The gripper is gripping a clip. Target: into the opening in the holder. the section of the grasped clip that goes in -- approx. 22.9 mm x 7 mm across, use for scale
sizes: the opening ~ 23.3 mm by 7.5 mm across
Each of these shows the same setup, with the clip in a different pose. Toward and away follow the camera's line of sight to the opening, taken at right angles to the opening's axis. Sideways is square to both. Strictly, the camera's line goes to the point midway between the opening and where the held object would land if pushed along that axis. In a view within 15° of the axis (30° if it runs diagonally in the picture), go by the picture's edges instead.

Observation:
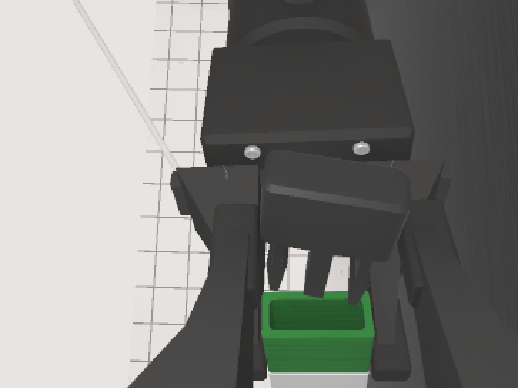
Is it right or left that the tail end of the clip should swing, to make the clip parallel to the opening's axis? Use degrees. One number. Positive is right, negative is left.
-6.5

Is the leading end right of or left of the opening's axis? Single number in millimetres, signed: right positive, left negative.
-0.4

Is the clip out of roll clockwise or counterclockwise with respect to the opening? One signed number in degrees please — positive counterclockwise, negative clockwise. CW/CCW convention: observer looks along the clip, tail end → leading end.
-8.1

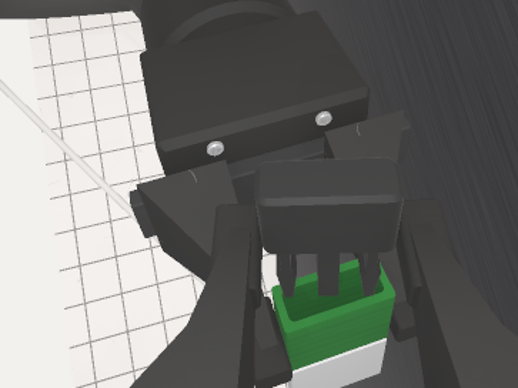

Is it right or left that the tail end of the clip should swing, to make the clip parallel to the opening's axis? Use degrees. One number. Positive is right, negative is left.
0.2

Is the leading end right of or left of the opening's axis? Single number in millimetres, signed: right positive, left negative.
-1.3

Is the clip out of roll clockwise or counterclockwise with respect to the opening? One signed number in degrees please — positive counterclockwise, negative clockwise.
-17.6

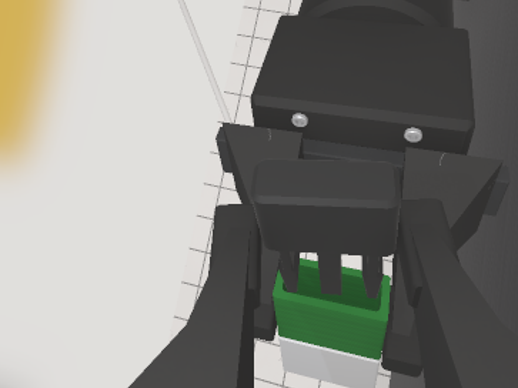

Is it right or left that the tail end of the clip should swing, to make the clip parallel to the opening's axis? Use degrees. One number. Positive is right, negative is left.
2.5

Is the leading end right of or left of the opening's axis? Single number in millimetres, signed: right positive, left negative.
0.0

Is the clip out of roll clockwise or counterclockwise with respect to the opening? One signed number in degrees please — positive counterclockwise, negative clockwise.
7.1

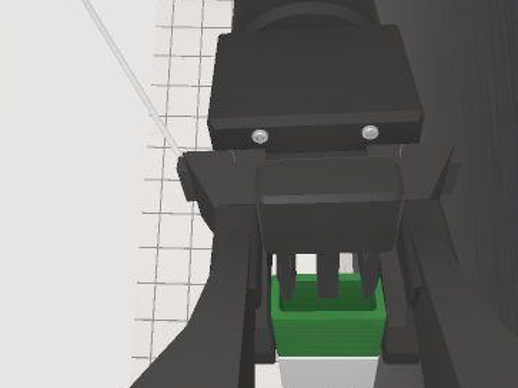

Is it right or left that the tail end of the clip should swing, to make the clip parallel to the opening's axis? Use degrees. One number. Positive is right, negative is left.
0.0

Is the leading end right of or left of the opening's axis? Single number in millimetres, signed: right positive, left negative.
0.0

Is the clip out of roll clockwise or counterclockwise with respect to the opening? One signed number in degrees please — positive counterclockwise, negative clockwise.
0.0

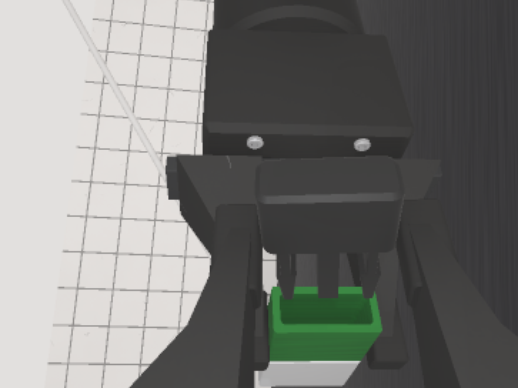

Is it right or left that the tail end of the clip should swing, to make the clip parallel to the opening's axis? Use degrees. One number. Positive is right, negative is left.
9.9

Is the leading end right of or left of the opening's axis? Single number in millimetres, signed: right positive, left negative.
-2.1

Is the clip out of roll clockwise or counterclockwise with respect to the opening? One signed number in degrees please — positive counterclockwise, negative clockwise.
-3.2

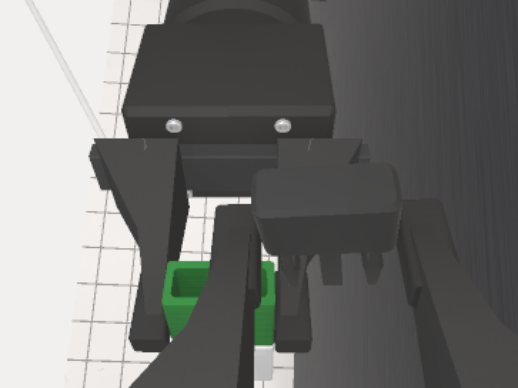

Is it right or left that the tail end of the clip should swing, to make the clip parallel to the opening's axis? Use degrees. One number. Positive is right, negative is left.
7.3

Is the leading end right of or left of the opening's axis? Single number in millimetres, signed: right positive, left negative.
27.1

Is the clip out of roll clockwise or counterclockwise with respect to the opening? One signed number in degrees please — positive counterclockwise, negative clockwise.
-1.2
